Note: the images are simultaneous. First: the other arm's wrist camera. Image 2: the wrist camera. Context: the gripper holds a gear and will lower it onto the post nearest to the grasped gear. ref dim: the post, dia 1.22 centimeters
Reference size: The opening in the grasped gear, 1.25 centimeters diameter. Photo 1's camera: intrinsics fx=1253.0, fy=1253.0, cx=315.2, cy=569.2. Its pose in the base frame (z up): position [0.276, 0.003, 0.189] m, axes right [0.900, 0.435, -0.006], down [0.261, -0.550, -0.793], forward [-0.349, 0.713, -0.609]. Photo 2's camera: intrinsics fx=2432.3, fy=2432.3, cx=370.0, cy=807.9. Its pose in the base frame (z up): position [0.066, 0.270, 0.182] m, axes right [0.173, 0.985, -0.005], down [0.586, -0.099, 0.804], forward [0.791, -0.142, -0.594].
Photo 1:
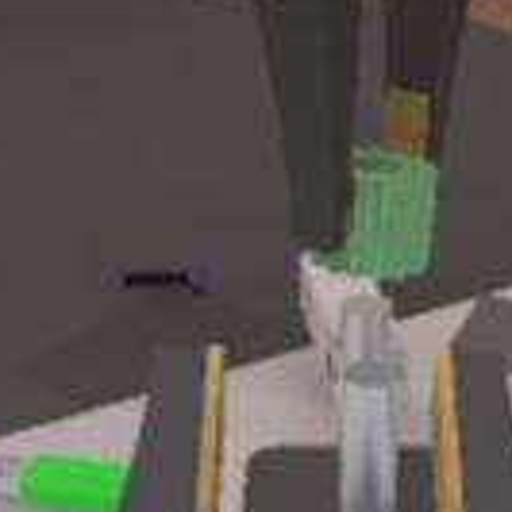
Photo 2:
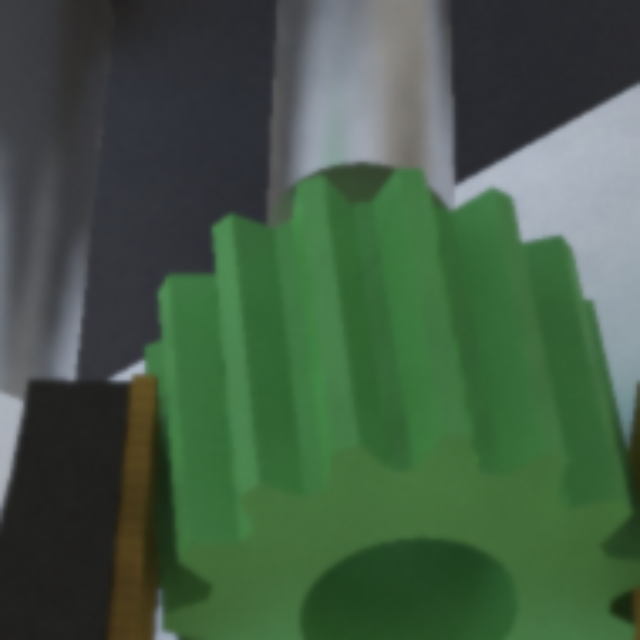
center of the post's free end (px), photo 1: (366, 304)
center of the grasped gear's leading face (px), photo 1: (367, 259)
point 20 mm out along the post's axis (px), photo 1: (367, 222)
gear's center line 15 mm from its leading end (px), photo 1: (372, 194)
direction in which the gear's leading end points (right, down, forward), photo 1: [-0.06, 0.84, 0.54]
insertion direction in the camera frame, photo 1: [0.01, 0.79, 0.61]
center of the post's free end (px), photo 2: (361, 238)
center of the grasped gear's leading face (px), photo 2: (370, 349)
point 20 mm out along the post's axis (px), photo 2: (358, 462)
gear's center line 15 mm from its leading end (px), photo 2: (397, 528)
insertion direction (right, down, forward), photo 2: [0.00, -0.80, 0.59]
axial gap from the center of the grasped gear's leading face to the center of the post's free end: 10.8 mm
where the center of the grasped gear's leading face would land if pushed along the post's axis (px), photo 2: (371, 233)
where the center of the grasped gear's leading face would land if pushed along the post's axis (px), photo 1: (366, 303)
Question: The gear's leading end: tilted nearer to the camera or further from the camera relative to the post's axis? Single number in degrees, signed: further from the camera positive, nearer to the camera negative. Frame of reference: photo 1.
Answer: -5
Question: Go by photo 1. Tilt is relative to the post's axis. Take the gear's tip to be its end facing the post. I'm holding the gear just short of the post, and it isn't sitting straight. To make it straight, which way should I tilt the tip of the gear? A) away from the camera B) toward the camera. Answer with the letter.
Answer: A
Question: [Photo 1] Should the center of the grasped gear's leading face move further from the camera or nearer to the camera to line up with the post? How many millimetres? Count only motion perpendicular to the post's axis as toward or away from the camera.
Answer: nearer, 0.8 mm
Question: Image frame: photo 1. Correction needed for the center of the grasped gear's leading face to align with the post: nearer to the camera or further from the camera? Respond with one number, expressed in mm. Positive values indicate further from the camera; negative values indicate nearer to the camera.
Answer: -0.8
